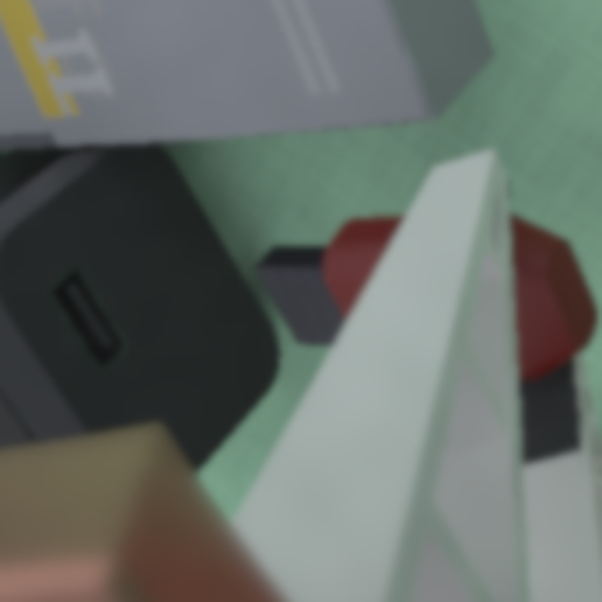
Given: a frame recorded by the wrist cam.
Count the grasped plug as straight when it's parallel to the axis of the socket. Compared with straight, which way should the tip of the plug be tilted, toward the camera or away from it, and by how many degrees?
Away from the camera, 4°
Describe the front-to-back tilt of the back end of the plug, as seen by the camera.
Leaning away from the camera
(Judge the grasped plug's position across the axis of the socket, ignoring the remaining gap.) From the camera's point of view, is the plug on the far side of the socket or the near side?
The far side
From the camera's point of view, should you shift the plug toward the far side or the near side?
The near side
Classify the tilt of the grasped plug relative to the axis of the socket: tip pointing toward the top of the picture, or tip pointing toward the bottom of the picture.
Up
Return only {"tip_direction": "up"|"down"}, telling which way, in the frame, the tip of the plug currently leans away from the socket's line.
{"tip_direction": "up"}
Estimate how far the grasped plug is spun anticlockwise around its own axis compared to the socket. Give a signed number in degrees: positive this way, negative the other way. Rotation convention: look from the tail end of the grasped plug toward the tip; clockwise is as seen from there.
4
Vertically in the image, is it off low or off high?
High
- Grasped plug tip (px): (284, 295)
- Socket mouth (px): (88, 319)
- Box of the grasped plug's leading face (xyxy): [252, 243, 314, 346]
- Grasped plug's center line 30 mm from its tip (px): (509, 296)
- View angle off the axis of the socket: 36 deg
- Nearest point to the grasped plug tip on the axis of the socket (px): (249, 305)
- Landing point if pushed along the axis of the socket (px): (122, 311)
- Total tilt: 8 deg
